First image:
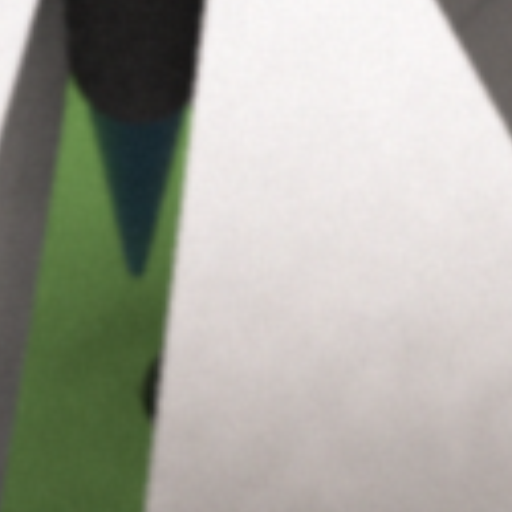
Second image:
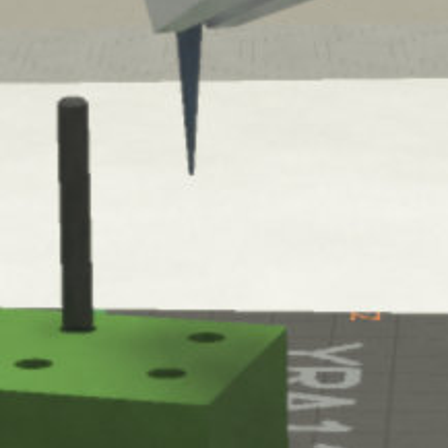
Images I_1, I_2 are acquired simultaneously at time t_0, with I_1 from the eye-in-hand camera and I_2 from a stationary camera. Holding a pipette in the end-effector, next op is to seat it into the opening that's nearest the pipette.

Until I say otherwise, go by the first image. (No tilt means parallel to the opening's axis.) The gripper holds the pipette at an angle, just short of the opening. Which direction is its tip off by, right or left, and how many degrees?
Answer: Left, 2 degrees
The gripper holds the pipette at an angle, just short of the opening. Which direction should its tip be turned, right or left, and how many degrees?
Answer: Right, 2 degrees
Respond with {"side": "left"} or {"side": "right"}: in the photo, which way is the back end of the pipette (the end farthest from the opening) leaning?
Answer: {"side": "right"}
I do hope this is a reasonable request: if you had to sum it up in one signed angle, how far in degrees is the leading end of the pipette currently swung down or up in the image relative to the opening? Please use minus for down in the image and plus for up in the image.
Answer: -3°
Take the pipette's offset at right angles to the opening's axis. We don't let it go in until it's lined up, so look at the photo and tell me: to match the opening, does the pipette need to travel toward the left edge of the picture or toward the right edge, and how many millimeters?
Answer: Toward the right edge, 2.6 mm
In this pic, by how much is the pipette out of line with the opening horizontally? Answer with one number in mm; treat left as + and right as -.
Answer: +2.6 mm
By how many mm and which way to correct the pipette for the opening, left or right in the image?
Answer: 2.6 mm right
